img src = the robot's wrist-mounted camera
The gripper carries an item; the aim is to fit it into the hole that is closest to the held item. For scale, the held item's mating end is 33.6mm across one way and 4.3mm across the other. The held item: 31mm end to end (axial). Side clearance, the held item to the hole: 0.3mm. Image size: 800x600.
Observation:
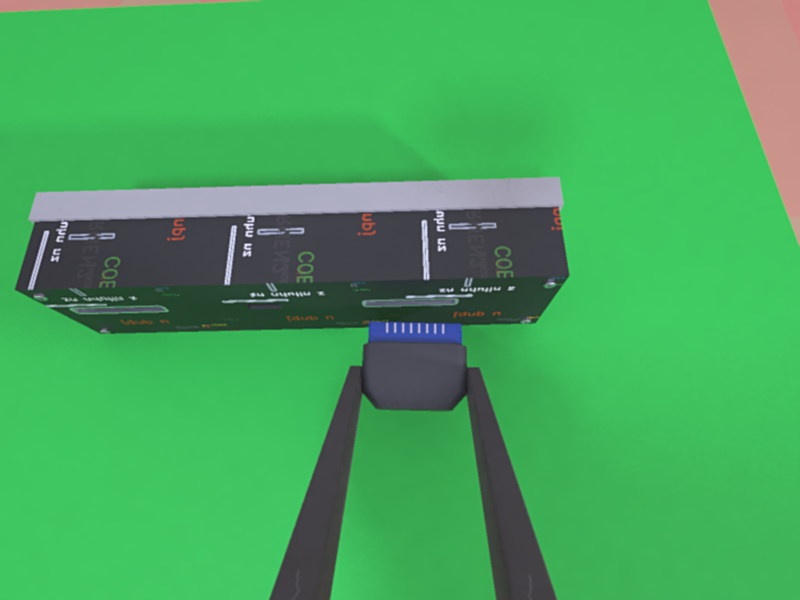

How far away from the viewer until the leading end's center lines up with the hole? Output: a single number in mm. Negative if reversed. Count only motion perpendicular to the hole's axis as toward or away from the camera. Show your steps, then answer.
Leading end at [415, 324], hole at [410, 302]
Gap along the axis ≈ 9.7 mm
Pushed straight in, it lands at [414, 299]
Its miss has a component of 2.8 px toward the viewer
Scale that way ≈ 0.98 px/mm
Offset = 2.8 / 0.98 = 2.9 mm
=> 2.9
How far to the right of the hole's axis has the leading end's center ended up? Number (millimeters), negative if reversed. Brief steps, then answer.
Leading end at [415, 324], hole at [410, 302]
Gap along the axis ≈ 9.7 mm
Pushed straight in, it lands at [414, 299]
Its miss has a component of 4.3 px to the right
Scale that way ≈ 2.66 px/mm
Offset = 4.3 / 2.66 = 1.6 mm
=> 1.6
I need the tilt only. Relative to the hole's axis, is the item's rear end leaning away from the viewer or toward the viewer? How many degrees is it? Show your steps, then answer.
If it were straight, the item would be seen about 71° from end-on
It's seen about 72° from end-on
Its rear end leans 72 - 71 = 1° away from the viewer, so its leading end points toward the viewer
=> Away, 1°
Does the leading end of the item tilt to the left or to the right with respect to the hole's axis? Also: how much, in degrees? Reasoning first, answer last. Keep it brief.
Leading end at [415, 324]
30 mm back along its center line: [414, 407]
If it were straight, that would be at [417, 407]
The difference has a component of 3.6 px to the left
At about 2.91 px/mm, that's 3.6 / 2.91 = 1.2 mm
Its rear end leans asin(1.2 / 30) = 2° that way, so its leading end points to the right
=> Right, 2°
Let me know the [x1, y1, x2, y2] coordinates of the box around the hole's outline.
[364, 299, 456, 306]
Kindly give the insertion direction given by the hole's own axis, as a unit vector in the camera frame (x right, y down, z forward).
[-0.02, -0.93, 0.37]
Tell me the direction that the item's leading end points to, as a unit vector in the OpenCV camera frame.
[0.02, -0.94, 0.35]
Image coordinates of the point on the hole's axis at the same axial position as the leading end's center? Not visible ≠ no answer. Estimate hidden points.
[410, 326]
